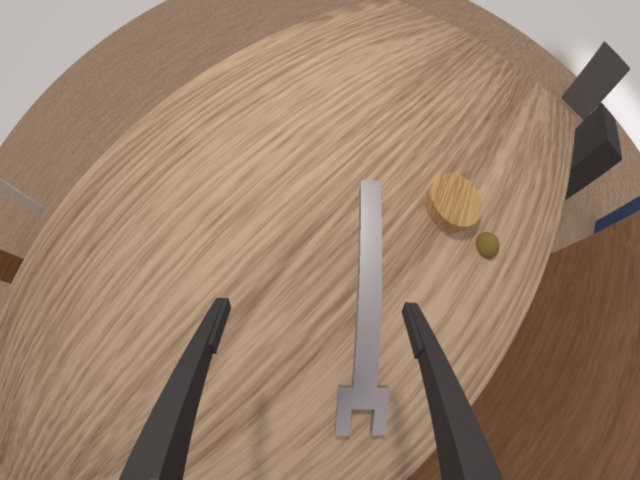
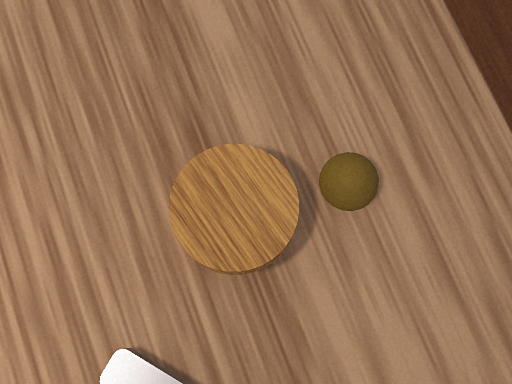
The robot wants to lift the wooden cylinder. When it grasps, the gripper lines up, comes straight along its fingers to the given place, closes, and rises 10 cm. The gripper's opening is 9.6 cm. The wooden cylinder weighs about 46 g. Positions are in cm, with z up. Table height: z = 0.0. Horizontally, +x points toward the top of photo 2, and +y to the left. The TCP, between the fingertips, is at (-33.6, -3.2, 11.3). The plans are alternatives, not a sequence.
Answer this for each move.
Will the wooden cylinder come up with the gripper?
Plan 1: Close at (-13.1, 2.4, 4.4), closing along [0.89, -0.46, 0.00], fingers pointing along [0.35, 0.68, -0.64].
No
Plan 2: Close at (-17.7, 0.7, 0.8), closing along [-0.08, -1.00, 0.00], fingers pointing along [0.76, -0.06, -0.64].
No
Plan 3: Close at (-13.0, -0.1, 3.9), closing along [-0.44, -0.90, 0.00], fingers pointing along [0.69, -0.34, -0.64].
No
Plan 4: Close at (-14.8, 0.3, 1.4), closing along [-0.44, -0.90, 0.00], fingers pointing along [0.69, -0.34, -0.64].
Yes
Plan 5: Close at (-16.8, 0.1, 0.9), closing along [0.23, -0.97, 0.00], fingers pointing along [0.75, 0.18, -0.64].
No
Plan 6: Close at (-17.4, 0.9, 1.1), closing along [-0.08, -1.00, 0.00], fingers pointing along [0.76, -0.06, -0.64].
No
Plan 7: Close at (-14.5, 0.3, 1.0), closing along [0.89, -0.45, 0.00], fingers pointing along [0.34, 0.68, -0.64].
Yes
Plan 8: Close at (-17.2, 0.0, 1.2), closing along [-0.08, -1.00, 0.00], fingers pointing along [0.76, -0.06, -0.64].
No
